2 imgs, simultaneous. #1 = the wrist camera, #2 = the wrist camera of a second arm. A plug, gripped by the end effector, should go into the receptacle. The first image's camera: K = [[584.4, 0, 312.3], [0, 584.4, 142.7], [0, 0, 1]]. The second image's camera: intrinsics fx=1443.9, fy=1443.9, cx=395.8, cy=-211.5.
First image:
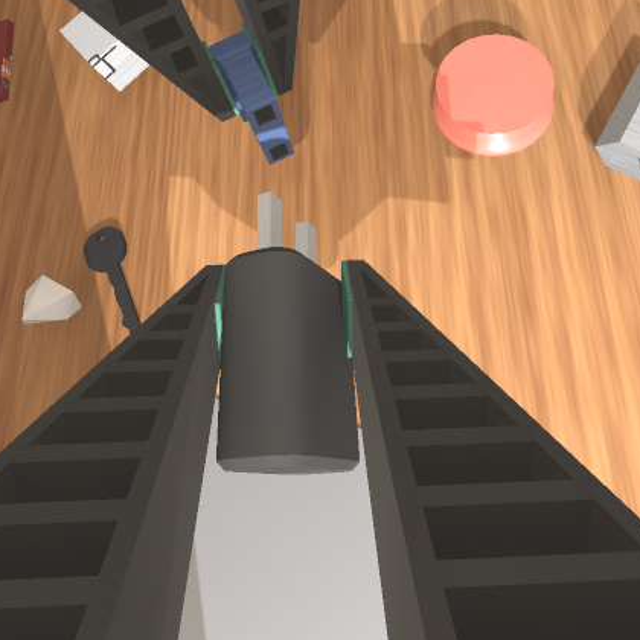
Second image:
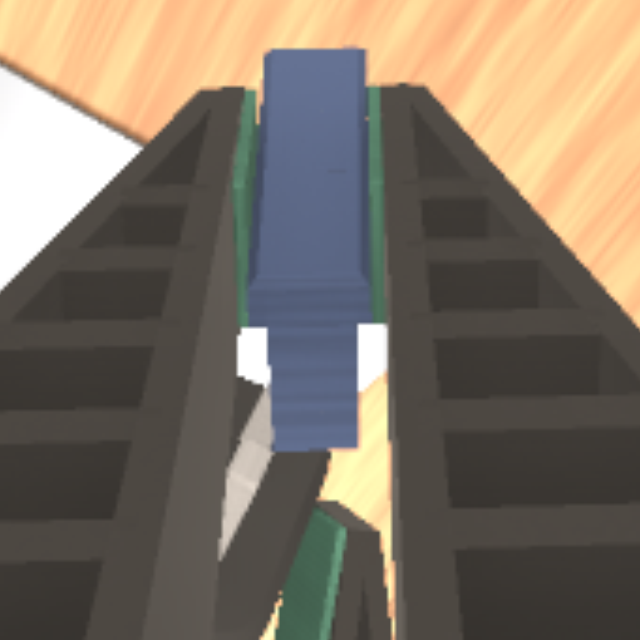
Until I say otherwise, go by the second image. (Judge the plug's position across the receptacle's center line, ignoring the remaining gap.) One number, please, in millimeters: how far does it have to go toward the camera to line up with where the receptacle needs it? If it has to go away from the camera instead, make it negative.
+8.1 mm
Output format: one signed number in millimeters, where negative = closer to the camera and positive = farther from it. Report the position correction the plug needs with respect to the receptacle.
-8.1
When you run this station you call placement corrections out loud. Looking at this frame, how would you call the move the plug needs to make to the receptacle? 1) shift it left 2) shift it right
2
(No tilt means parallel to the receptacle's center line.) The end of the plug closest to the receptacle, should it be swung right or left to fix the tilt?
It should be swung left.
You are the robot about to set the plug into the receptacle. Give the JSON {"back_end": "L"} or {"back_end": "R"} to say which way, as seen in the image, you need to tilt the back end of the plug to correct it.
{"back_end": "R"}
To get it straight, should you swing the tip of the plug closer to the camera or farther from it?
closer
